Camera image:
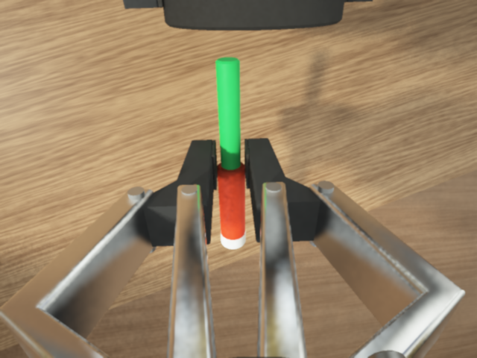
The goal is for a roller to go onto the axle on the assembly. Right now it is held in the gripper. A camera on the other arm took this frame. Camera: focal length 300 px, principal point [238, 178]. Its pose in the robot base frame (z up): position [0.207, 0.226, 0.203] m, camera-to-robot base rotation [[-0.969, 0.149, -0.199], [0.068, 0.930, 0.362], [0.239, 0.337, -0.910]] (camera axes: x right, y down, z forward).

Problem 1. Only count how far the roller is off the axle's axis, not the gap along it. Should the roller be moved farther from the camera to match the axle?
Yes
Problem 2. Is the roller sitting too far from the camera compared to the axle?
No
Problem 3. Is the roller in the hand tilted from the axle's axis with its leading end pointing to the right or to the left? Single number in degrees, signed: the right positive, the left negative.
0
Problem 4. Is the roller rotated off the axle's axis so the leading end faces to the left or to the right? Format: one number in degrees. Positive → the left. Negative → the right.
0
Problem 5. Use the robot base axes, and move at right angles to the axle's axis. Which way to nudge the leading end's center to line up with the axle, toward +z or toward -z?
-z
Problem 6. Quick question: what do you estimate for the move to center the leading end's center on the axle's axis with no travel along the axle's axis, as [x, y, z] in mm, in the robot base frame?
[6.9, -1.2, -5.4]
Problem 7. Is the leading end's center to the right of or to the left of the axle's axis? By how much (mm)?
right, 8.1 mm
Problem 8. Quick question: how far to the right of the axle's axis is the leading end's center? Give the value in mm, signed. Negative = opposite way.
8.1
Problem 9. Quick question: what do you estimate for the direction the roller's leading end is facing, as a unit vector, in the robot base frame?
[0.00, 0.98, -0.18]
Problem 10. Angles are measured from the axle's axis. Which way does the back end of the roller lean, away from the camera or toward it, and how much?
Away from the camera, 2 degrees.
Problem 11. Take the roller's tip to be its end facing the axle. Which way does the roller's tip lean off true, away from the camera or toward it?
Toward
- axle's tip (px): [227, 59]
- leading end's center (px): [252, 22]
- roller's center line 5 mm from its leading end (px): [252, 3]
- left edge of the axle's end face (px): [217, 59]
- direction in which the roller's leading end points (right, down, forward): [0.02, 0.85, 0.52]
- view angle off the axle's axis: 78°
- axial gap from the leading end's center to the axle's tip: 11.5 mm
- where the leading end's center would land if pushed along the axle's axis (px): [251, 61]
